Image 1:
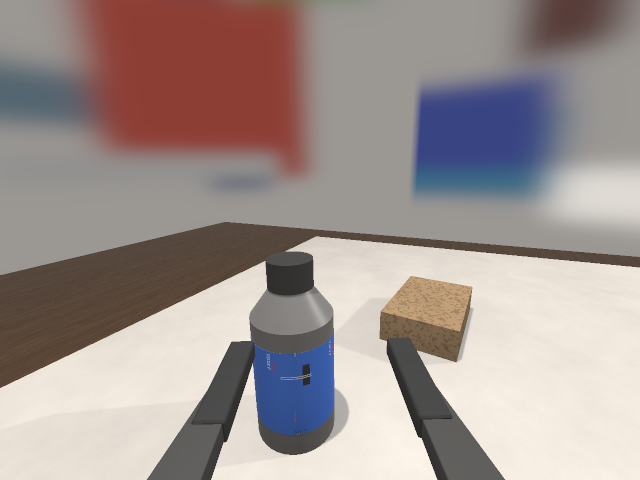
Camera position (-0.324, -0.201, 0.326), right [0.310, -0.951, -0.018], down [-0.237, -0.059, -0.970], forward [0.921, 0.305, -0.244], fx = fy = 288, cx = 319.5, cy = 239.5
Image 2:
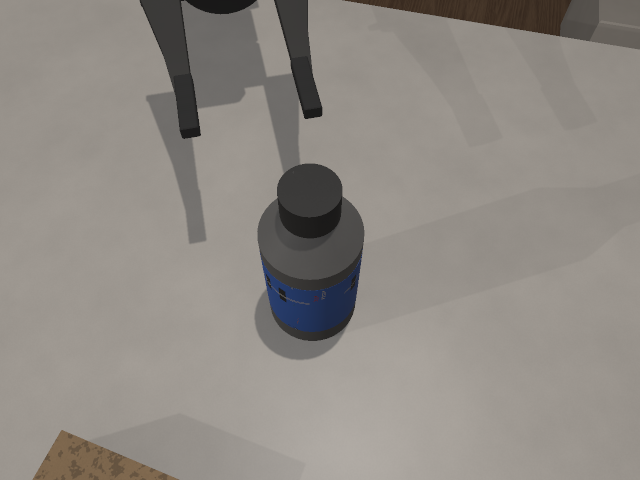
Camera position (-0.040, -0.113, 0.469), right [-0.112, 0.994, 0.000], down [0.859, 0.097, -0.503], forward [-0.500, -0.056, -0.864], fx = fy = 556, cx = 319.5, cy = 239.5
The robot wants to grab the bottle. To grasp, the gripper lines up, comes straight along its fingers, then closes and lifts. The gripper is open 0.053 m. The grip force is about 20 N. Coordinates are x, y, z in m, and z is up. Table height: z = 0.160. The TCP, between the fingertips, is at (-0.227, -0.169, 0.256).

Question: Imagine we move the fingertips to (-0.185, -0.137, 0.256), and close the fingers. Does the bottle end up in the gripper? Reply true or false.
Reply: false
